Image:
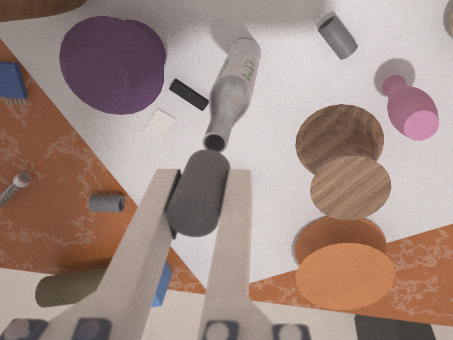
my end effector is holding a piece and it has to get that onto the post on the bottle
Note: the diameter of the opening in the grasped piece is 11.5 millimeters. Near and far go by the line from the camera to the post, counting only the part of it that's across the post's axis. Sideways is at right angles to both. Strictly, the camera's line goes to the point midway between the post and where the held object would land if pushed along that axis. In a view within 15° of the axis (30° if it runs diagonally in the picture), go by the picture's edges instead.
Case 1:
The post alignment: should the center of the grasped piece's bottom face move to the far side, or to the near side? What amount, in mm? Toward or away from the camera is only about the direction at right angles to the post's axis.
5 mm to the far side
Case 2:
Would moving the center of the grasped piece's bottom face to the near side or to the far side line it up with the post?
far side
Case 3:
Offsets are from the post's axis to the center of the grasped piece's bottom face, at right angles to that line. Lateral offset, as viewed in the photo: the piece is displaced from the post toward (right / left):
Right
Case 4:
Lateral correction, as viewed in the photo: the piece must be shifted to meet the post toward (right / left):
Left
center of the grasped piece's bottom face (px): (209, 167)
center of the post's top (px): (214, 143)
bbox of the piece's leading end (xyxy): [187, 148, 230, 184]
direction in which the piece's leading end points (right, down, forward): [0.02, -0.48, 0.88]
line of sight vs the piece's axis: 37°
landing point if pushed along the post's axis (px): (219, 135)
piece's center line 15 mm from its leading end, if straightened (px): (200, 194)
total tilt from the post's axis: 0°
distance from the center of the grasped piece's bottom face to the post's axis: 5 mm
